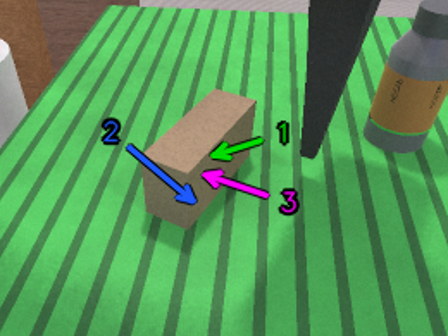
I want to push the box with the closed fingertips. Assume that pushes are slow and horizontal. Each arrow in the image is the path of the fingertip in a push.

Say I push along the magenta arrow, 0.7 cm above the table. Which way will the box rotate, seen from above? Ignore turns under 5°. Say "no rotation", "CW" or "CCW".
no rotation

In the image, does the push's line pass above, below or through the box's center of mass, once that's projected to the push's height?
Through it

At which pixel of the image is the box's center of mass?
(202, 155)

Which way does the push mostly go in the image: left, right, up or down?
left
